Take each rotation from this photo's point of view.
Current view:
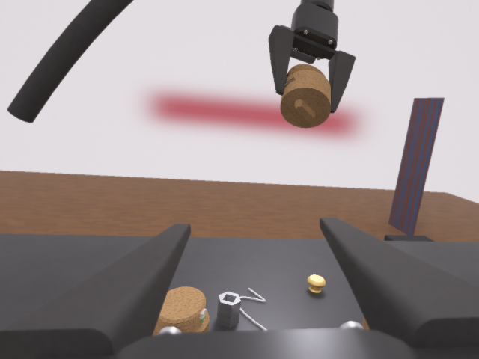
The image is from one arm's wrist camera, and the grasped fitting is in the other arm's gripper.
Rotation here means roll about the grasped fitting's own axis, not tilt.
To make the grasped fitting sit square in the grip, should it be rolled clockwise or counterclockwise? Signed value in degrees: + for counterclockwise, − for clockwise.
24

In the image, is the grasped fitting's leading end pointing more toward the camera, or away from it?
Toward
